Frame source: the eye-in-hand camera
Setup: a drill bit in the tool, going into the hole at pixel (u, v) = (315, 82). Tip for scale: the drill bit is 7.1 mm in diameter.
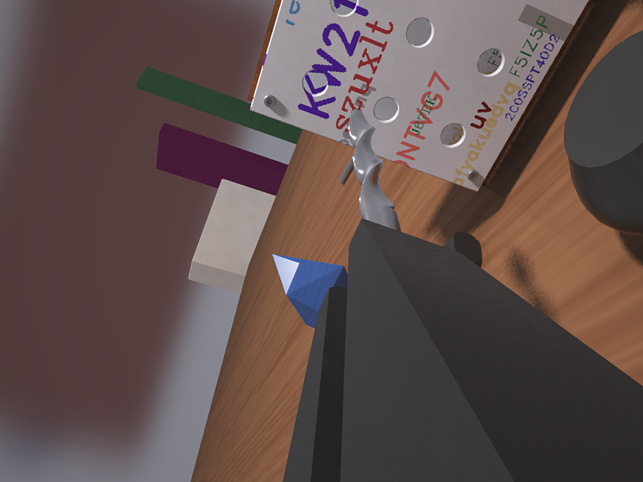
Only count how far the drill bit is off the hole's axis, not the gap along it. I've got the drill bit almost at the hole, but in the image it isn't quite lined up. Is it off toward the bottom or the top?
bottom
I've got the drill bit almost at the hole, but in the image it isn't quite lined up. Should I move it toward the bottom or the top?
top
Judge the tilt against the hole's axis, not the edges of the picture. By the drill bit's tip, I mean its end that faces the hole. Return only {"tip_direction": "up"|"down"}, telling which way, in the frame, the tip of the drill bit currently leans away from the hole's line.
{"tip_direction": "up"}
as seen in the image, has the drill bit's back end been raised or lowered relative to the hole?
it's been lowered.
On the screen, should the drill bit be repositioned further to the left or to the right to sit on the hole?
It should be repositioned further to the left.
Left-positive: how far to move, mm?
11.9 mm
